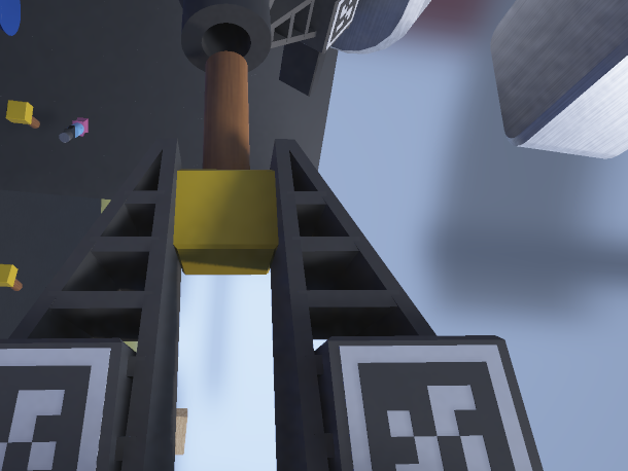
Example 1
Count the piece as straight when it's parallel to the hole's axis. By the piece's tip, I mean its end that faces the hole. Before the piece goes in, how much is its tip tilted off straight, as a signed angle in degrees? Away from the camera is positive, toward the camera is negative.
-2°
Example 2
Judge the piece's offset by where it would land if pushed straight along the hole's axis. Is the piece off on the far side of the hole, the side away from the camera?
Yes
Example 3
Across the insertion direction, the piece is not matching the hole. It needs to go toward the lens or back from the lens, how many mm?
Toward the lens, 2.5 mm.
